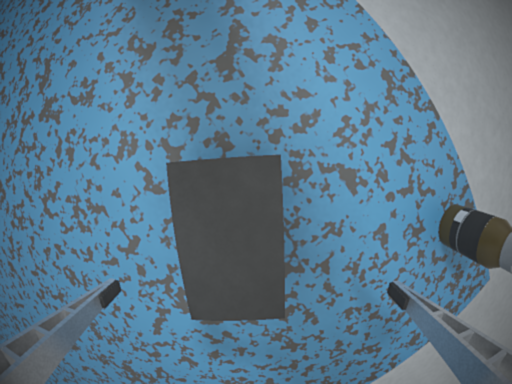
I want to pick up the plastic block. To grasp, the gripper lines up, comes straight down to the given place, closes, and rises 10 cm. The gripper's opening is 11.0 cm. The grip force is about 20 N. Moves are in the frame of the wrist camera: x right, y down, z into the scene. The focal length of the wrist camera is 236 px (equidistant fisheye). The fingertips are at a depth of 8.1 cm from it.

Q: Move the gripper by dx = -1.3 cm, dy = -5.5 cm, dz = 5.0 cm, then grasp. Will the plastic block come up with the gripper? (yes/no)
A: yes

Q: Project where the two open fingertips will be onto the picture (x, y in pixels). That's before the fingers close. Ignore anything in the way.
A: (142, 165) and (327, 165)

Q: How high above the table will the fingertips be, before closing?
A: 1.9 cm

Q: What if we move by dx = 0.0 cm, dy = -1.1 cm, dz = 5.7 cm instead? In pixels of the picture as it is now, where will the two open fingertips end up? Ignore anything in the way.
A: (166, 236) and (343, 237)

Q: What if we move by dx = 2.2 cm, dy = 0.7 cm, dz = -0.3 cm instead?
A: (168, 311) and (427, 296)
